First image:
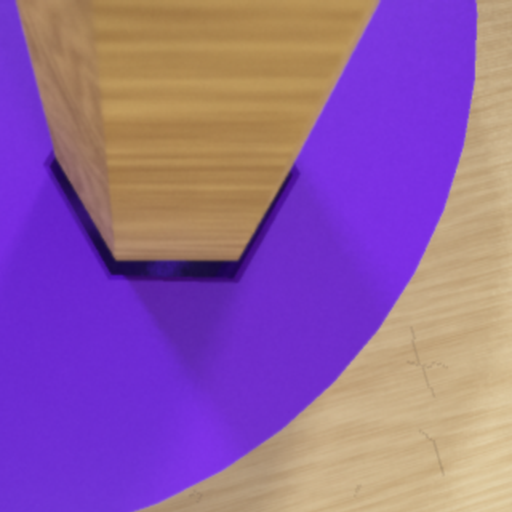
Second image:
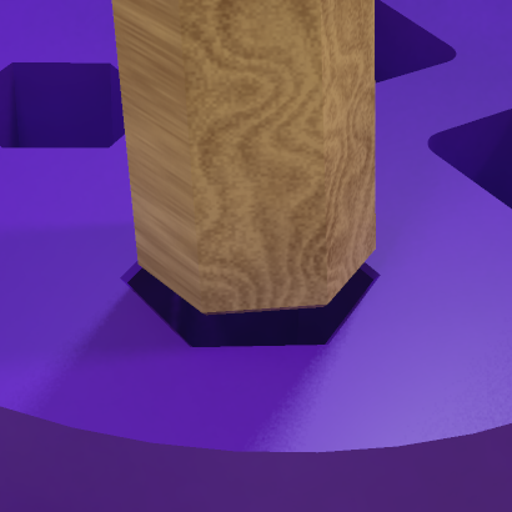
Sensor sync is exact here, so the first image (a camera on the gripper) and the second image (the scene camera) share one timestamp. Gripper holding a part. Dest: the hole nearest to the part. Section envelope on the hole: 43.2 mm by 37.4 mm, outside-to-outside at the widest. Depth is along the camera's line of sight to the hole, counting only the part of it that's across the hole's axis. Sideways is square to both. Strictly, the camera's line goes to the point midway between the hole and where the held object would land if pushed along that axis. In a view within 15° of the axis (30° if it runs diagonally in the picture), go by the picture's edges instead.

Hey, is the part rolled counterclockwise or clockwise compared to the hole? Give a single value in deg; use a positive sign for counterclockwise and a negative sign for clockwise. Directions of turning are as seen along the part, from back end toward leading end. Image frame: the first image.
0

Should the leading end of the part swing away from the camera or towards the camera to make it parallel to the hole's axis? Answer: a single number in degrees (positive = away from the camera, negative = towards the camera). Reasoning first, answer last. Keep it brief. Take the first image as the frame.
Leading end at [176, 158]
50 mm back along its center line: [192, 40]
If it were straight, that would be at [243, 41]
The difference has a component of 24.3 px towards the camera
At about 7.65 px/mm, that's 24.3 / 7.65 = 3.2 mm
Its back end leans asin(3.2 / 50) = 4° that way, so its leading end points away from the camera
Answer: -4

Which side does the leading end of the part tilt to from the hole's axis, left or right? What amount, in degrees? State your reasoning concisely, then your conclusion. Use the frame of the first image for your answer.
Leading end at [176, 158]
50 mm back along its center line: [192, 40]
If it were straight, that would be at [243, 41]
The difference has a component of 44.4 px left
At about 8.09 px/mm, that's 44.4 / 8.09 = 5.5 mm
Its back end leans asin(5.5 / 50) = 6° that way, so its leading end points right
Answer: right, 6°

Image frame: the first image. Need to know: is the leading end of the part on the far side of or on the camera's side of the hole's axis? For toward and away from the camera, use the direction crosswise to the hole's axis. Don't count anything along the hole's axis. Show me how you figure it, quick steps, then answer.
The first image: leading end at [176, 158], hole at [173, 169]
The second image: leading end at [258, 262], hole at [252, 276]
Let g be the gap along the axis, d the offset away from the first image's camera, and s the offset to the right in the first image
s ≈ -0.6 mm
In the first image it looks 1.8 mm out along the axis: 0.32 g + 0.95 d = 1.8
In the second image it looks 2.5 mm out along the axis: 0.81 g + 0.05 d - 0.58 s = 2.5
Solving: g = 2.6 mm, d = 1.0 mm
Answer: far side
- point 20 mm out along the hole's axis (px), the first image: [194, 133]
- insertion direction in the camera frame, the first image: [-0.13, 0.08, 0.99]
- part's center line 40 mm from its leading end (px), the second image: [247, 43]
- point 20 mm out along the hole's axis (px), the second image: [255, 179]
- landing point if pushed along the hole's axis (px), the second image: [257, 274]
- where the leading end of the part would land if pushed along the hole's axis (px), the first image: [173, 162]

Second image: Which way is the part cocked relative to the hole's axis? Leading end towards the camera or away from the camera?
towards

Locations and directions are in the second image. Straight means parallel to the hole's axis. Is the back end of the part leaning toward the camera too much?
No

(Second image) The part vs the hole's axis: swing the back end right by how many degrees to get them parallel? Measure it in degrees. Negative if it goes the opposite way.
4
